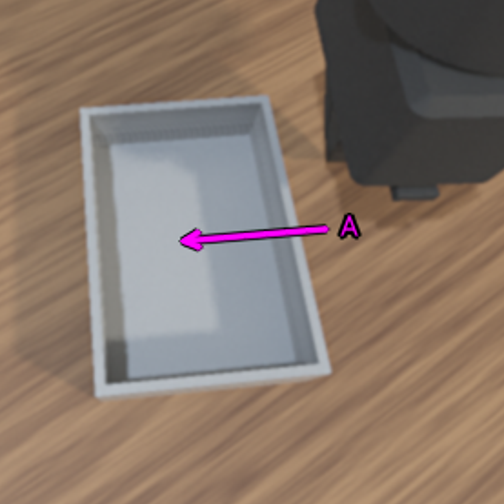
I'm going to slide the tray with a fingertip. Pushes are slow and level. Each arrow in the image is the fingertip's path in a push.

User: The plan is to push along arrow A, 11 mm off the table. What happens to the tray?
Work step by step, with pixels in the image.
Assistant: The push goes from (325, 229) to (183, 241).
In the image, it goes mostly left.
The center of mass is at (188, 243).
The push's line passes through the center of mass.
Pushing left, through the center of mass, slides it with almost no turn.
Answer: It slides along with almost no turn.
